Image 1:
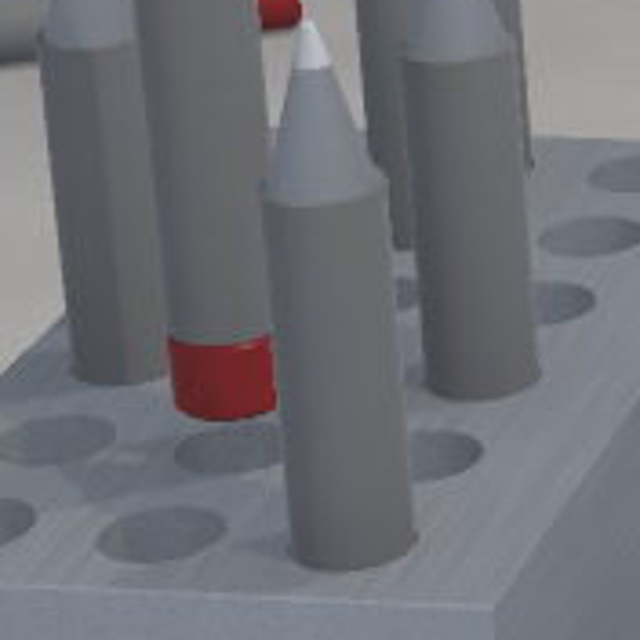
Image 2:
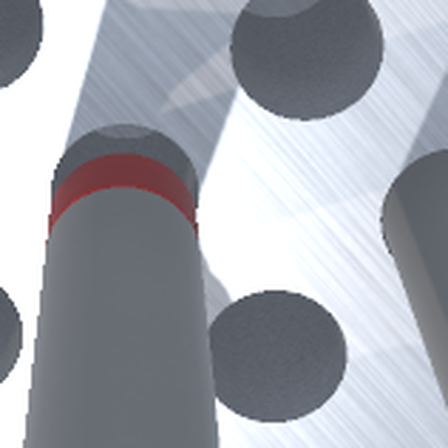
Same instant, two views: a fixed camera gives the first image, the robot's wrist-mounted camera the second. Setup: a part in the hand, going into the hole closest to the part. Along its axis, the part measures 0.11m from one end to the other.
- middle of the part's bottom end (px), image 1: [234, 400]
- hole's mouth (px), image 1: [236, 448]
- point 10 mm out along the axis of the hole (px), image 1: [229, 377]
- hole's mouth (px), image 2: [124, 194]
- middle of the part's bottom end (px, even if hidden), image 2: [122, 219]
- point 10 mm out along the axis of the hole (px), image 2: [124, 229]
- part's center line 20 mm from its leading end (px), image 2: [122, 297]
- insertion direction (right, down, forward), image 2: [0.02, -0.28, 0.96]
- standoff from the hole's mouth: 6.8 mm
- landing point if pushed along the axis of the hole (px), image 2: [123, 196]
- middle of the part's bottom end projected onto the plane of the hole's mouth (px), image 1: [238, 448]
